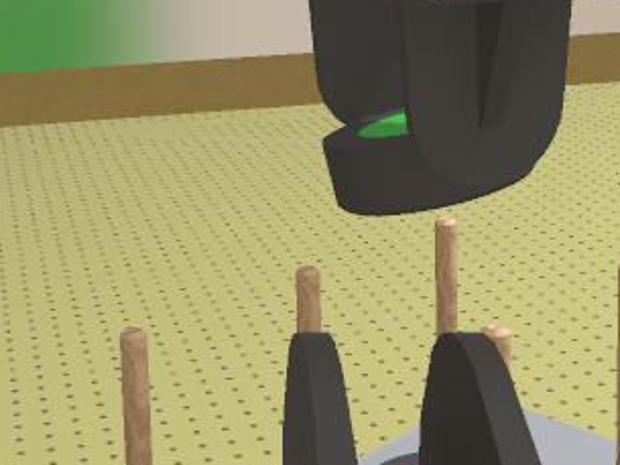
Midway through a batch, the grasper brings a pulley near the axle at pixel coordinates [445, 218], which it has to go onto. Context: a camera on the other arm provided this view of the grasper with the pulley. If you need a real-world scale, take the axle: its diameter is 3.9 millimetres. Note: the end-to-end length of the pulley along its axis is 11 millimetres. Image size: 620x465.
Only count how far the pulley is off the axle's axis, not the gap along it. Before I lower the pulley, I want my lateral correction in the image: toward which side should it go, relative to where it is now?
The right.
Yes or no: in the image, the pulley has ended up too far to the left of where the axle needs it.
Yes
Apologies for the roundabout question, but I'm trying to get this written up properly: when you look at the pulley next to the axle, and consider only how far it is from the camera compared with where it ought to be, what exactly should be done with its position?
Move it farther from the camera
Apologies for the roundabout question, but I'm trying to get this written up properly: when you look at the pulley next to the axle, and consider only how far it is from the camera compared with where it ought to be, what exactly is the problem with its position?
It's too close to the camera
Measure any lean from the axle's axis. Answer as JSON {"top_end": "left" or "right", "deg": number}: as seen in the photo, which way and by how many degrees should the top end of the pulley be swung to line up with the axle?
{"top_end": "right", "deg": 13}
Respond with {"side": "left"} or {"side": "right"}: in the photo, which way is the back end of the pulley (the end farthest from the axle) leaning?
{"side": "left"}
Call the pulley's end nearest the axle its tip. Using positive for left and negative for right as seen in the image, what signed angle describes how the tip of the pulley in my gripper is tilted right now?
-13°
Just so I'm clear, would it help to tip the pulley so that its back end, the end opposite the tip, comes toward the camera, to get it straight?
Yes
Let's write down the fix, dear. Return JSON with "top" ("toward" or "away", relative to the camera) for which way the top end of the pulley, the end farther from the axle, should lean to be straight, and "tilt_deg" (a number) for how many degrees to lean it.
{"top": "toward", "tilt_deg": 2}
